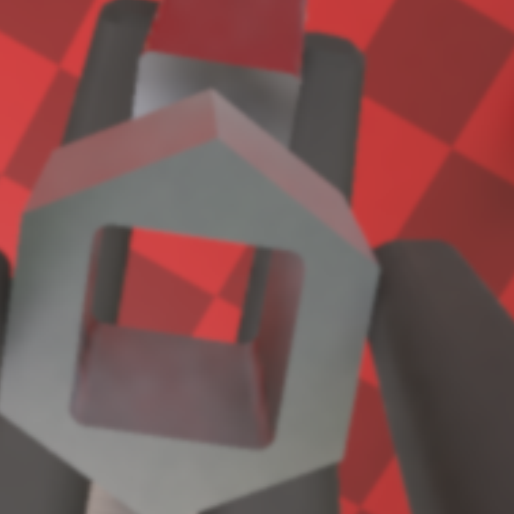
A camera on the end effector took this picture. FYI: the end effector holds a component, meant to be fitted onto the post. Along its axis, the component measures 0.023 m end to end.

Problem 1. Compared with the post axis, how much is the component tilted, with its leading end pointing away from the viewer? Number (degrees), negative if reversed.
+15

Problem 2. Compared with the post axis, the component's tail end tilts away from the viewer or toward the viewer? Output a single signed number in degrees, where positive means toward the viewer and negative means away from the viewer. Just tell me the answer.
+15

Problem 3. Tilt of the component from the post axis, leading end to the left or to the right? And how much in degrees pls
3 degrees left

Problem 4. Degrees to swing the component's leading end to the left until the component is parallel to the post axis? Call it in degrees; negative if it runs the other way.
-3

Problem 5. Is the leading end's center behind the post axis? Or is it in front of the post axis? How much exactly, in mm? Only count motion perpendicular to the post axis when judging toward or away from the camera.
5.6 mm behind

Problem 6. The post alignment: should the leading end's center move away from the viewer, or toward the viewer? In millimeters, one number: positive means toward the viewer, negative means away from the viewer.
+5.6

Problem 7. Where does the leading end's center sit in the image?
(185, 252)

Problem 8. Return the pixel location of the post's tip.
(210, 137)

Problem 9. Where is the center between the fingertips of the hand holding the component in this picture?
(187, 284)

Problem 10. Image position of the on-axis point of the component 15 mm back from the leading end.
(185, 305)

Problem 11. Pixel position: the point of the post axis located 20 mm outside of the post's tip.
(185, 252)

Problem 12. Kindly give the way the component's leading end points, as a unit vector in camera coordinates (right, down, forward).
[-0.01, -0.29, 0.96]

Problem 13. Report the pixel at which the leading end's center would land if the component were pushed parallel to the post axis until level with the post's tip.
(197, 199)
